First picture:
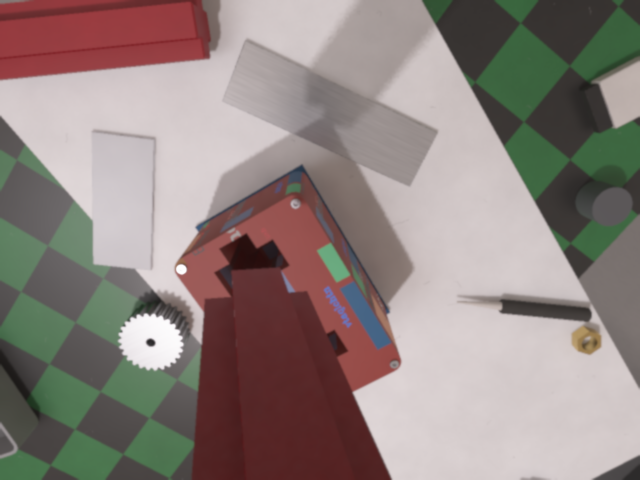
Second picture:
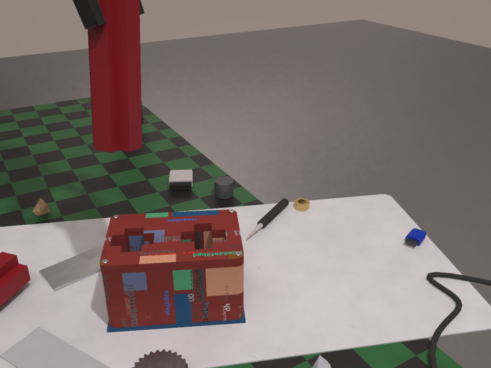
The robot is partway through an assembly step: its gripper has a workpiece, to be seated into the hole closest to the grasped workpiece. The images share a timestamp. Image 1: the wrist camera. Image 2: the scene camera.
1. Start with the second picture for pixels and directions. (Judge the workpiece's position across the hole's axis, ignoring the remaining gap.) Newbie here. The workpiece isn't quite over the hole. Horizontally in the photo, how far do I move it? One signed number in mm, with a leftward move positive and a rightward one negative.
-3.7 mm
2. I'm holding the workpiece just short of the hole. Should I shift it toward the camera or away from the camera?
I should shift it toward the camera.
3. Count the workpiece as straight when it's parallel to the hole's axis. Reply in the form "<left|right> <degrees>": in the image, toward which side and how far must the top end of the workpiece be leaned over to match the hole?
left 5
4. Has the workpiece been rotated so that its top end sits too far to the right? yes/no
yes
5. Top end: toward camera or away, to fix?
toward
